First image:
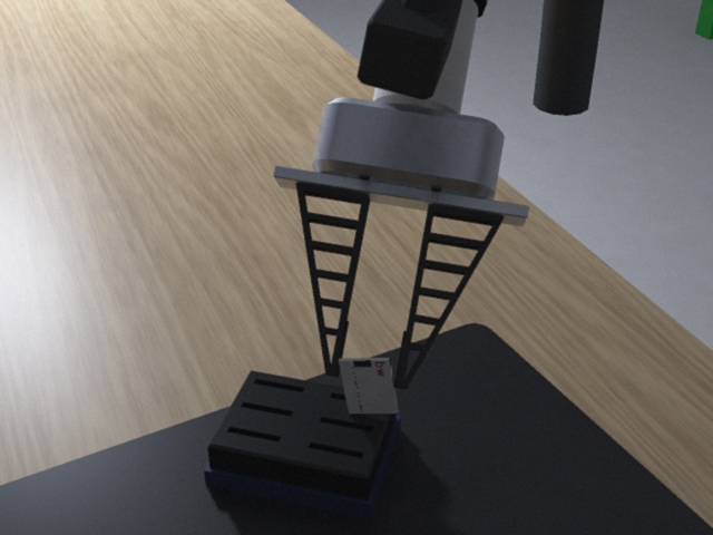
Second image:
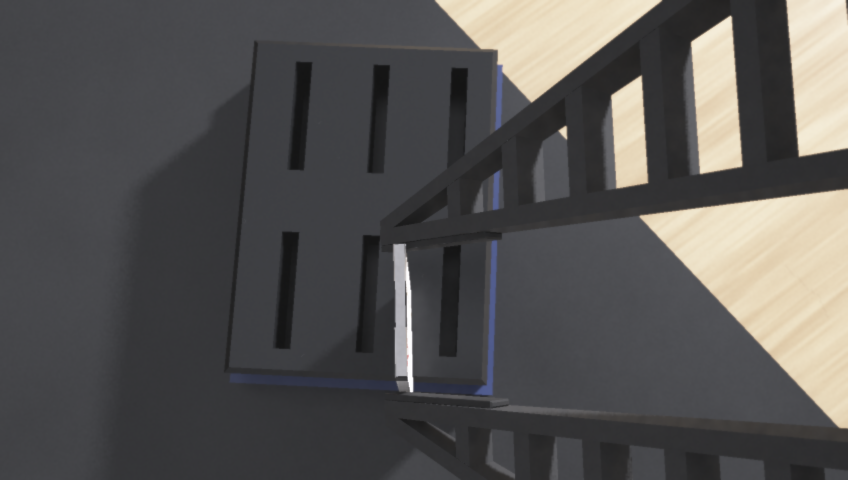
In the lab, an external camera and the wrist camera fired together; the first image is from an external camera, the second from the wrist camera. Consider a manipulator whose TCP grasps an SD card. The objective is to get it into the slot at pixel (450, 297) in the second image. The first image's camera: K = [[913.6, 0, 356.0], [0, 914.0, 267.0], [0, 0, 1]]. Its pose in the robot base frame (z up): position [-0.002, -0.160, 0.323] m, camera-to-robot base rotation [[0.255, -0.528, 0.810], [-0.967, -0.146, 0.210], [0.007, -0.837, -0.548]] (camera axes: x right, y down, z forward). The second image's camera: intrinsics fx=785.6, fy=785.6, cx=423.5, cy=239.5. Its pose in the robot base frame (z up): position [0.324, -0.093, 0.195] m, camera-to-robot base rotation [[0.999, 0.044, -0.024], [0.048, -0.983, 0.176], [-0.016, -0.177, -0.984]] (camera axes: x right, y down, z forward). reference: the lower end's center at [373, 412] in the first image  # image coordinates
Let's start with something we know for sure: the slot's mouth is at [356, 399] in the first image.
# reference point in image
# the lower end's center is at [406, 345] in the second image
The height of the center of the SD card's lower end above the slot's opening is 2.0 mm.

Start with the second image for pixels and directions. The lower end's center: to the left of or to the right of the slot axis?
Left

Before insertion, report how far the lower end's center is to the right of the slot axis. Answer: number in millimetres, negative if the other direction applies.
-9.3

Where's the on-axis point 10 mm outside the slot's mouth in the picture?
[450, 291]

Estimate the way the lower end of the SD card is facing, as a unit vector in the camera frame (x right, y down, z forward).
[0.01, 0.33, 0.94]

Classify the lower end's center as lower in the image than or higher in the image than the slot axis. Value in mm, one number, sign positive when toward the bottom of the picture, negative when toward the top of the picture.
10.6

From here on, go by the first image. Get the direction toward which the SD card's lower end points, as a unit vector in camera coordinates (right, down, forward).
[0.15, 0.85, 0.51]

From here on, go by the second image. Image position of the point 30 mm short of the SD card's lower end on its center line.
[400, 311]

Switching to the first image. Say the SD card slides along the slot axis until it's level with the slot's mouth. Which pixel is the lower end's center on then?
[373, 415]

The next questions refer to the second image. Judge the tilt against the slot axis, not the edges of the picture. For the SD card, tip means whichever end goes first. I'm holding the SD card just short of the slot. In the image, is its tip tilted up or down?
Down

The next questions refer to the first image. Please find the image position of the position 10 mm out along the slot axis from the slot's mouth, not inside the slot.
[356, 384]

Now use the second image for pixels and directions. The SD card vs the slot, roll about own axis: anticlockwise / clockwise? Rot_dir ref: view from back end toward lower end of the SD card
Anticlockwise

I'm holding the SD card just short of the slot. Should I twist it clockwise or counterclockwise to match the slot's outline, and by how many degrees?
Clockwise, 4 degrees.

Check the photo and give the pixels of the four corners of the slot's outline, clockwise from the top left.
[443, 238], [461, 239], [456, 357], [438, 356]

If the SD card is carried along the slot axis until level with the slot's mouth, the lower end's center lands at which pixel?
[407, 346]

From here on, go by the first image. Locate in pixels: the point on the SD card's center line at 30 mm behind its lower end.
[364, 362]
